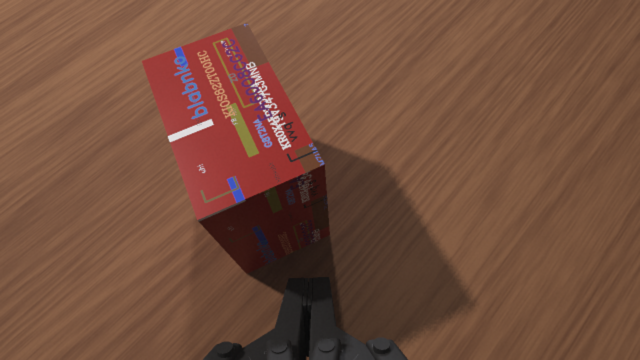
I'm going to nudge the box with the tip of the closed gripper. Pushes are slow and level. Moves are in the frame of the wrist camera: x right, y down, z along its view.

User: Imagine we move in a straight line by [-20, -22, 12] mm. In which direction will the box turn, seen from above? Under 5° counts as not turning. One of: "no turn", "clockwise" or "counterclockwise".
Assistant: clockwise

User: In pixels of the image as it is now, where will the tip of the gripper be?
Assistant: [260, 239]

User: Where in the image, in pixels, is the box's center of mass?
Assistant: [246, 158]
